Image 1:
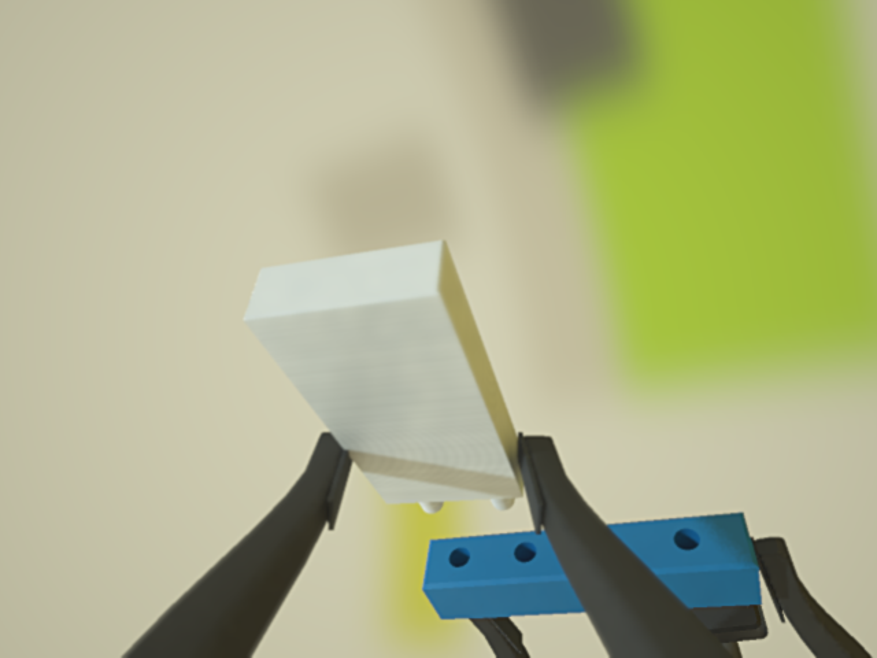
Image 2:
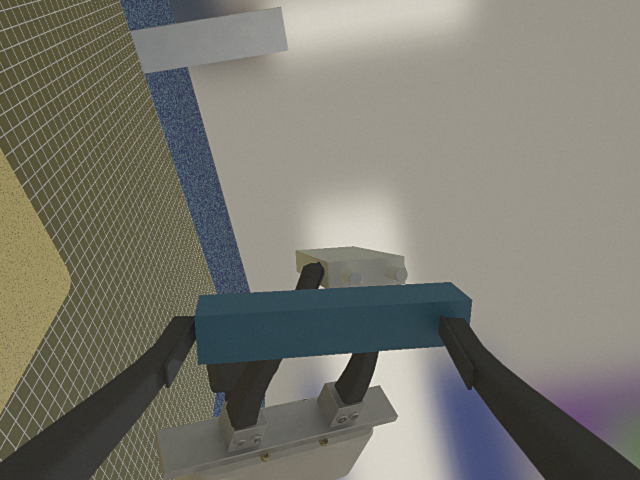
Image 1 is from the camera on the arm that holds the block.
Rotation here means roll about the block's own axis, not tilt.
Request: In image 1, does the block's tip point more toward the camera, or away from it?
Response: Away

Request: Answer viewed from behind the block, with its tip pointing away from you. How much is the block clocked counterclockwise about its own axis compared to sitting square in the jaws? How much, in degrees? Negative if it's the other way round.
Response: -4
